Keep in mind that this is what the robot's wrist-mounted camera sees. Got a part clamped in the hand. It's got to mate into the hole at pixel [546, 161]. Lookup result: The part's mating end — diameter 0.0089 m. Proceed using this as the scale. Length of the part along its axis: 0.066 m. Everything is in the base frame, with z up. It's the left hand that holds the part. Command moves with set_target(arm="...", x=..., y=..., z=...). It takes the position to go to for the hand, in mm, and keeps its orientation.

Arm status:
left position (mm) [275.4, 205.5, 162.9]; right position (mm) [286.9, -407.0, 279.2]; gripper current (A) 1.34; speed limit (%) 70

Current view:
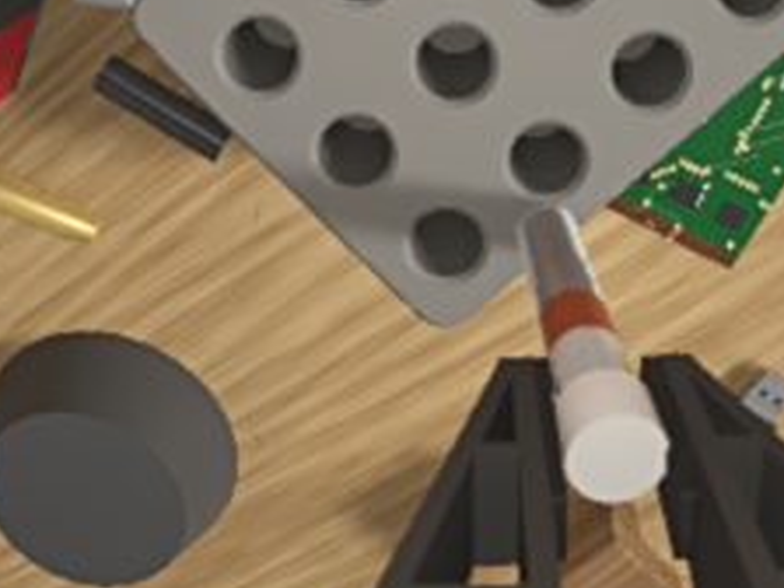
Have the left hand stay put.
set_target(arm="left", x=275.4, y=205.5, z=162.9)
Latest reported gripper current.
1.34 A
